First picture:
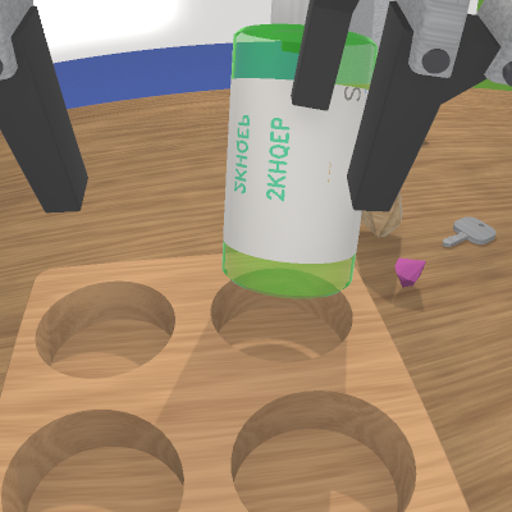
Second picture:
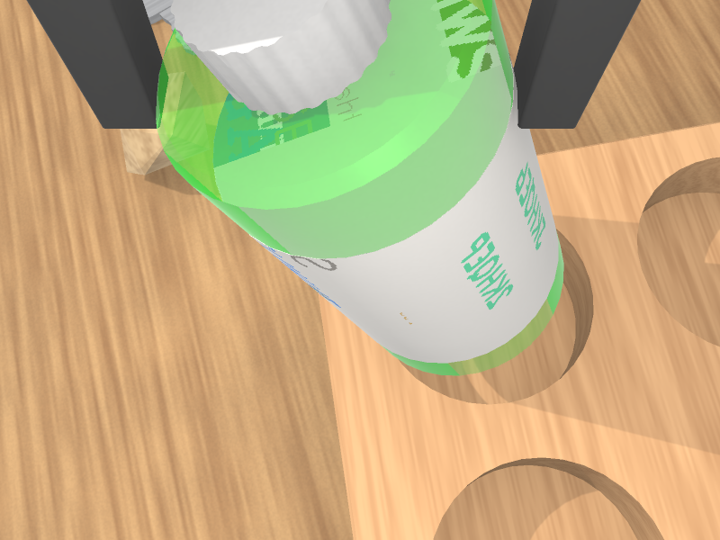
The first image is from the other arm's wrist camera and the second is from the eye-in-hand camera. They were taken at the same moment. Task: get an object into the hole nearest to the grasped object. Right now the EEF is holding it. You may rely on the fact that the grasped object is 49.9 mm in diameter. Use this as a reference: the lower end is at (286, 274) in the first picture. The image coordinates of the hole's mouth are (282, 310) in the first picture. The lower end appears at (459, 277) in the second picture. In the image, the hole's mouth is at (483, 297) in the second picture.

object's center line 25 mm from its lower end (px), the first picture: (292, 211)
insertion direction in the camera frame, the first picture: [0.01, 0.76, 0.65]
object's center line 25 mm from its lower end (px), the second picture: (431, 235)
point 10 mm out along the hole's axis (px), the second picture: (487, 284)
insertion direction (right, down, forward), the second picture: [0.09, 0.35, 0.93]
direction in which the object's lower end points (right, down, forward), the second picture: [0.36, 0.37, 0.86]
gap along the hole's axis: 11.7 mm
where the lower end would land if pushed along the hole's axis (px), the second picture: (456, 292)
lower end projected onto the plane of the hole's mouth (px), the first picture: (285, 298)
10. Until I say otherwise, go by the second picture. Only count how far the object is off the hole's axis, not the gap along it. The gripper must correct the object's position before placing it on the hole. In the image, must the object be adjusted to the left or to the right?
To the right
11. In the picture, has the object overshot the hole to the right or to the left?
It has overshot to the left.
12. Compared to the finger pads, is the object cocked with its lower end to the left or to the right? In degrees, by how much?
21° right
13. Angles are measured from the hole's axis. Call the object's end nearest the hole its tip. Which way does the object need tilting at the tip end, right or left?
Left
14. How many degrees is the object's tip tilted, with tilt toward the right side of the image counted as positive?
16°
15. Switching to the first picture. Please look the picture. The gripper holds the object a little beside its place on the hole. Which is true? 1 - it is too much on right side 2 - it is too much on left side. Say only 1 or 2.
1
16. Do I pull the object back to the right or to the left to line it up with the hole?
left
